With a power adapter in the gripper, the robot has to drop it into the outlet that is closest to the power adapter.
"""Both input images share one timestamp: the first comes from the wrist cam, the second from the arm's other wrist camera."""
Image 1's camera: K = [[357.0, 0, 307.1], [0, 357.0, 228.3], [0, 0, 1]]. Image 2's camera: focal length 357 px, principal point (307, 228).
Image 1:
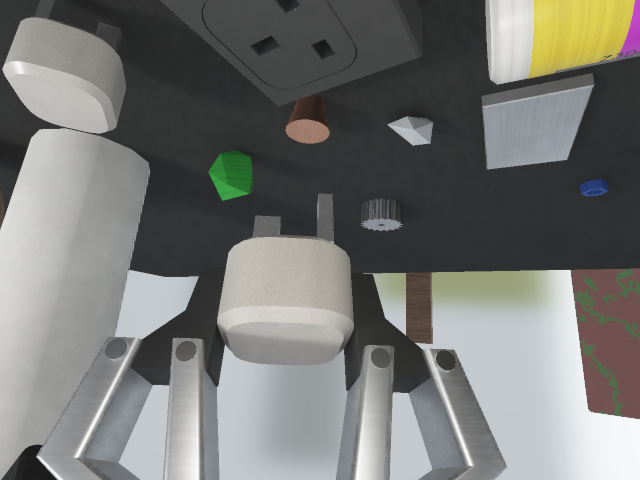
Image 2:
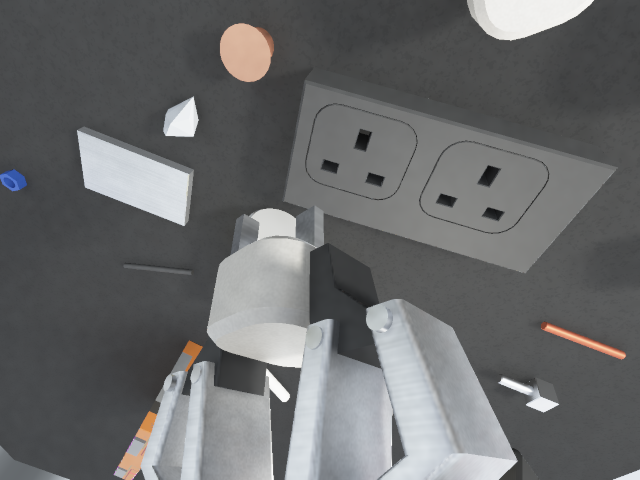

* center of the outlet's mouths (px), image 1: (282, 38)
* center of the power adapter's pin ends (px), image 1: (291, 219)
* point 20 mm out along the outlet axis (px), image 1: (276, 89)
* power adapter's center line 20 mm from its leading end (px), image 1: (288, 274)
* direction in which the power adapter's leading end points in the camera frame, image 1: [0.02, -0.81, 0.58]
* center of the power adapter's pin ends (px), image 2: (293, 222)
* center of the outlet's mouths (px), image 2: (357, 155)
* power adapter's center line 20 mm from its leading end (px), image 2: (290, 277)
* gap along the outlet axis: 59 mm
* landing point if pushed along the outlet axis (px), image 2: (326, 145)
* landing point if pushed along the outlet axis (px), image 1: (306, 67)
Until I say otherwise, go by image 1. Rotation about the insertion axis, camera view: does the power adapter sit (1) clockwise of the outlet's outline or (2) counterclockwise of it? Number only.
1
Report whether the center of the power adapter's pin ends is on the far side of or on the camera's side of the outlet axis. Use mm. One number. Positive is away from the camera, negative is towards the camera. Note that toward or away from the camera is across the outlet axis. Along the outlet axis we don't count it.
12
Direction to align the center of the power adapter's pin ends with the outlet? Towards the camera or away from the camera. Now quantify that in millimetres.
12 mm towards
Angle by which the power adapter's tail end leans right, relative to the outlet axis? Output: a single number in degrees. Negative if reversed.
1
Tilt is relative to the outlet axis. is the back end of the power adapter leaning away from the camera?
no
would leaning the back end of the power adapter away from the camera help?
yes
